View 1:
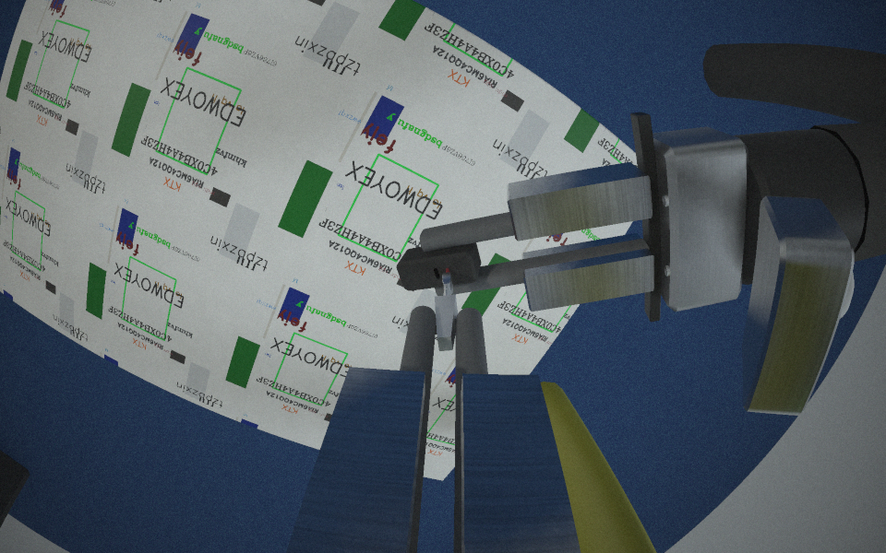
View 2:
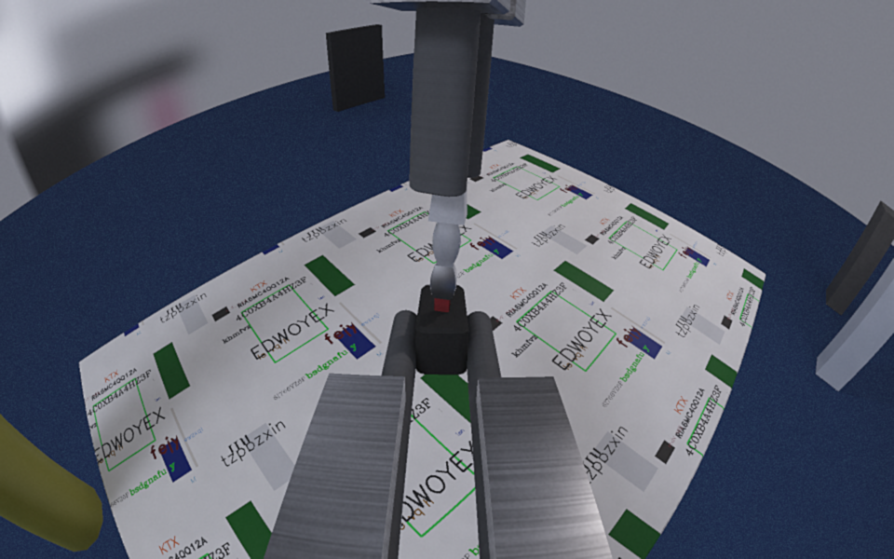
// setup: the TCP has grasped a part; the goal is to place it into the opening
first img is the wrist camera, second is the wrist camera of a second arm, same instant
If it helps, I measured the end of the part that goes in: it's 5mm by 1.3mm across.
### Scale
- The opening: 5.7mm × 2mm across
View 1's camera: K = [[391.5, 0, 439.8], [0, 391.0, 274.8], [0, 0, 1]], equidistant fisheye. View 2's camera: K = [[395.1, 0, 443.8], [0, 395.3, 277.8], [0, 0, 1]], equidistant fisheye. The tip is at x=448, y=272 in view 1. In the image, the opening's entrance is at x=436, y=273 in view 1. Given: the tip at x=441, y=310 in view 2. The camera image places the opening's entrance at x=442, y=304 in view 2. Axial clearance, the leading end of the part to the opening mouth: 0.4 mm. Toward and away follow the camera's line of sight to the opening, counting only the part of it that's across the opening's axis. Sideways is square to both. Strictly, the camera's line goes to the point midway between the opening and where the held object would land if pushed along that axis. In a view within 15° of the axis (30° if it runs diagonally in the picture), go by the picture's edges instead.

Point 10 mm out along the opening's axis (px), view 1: x=431, y=284
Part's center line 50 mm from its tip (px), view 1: x=445, y=331
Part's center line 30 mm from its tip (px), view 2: x=447, y=224
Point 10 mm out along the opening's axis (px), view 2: x=442, y=276
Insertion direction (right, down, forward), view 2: [-0.02, 0.94, 0.35]
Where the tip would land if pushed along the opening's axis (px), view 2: x=441, y=311
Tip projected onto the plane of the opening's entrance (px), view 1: x=448, y=272
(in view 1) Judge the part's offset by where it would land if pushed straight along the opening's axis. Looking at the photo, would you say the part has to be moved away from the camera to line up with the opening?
Yes
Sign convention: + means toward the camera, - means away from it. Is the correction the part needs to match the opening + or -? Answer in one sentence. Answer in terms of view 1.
The correction is -.
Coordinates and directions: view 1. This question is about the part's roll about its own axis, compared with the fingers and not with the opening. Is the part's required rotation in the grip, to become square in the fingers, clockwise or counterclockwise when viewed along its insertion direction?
Clockwise
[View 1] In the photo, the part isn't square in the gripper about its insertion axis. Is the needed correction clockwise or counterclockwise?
Clockwise
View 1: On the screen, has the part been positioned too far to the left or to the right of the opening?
It has been positioned too far to the right.
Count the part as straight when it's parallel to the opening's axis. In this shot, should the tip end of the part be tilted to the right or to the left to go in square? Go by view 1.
It should be tilted to the right.
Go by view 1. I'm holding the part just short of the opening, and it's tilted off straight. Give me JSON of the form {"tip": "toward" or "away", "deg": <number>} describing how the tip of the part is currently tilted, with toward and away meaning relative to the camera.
{"tip": "away", "deg": 9}
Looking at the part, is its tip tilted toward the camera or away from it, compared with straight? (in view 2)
away
